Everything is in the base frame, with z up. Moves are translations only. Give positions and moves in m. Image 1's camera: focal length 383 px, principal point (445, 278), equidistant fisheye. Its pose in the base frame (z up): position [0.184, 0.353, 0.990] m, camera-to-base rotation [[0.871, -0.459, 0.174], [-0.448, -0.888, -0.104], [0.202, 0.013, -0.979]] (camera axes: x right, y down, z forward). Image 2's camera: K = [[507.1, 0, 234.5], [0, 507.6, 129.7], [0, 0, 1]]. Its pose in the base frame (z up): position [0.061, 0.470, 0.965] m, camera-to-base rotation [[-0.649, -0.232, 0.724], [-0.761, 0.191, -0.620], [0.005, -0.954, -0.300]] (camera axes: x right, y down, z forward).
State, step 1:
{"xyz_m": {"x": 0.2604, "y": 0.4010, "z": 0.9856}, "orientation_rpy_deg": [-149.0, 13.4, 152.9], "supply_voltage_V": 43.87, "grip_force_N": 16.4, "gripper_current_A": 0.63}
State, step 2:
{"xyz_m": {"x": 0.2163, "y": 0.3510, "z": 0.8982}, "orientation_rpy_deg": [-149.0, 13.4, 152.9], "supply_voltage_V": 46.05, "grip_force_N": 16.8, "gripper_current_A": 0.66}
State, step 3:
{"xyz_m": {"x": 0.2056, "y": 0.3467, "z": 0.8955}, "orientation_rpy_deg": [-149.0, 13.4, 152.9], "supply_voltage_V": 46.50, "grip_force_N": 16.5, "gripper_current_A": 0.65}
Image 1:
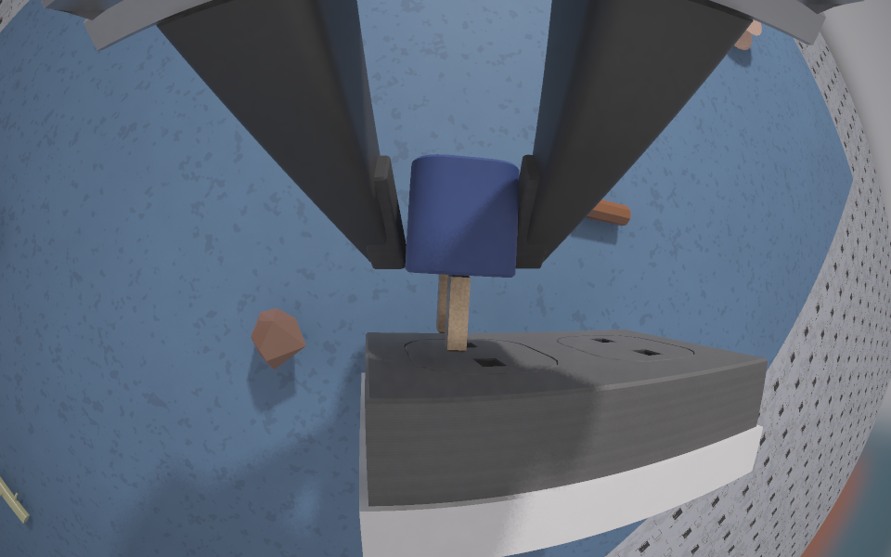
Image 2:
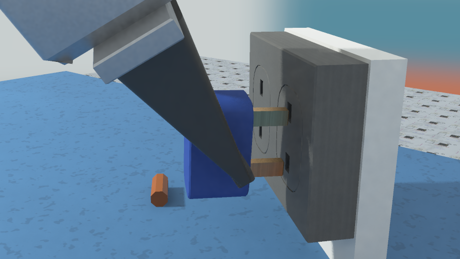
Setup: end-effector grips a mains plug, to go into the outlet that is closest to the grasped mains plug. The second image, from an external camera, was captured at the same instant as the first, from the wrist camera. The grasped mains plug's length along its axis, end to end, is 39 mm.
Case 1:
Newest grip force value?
16.5 N
